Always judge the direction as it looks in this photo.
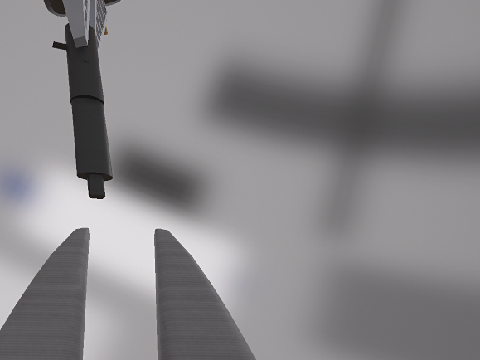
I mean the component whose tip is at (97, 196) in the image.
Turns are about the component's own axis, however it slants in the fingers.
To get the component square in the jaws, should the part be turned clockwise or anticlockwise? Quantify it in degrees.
anticlockwise, 29 degrees
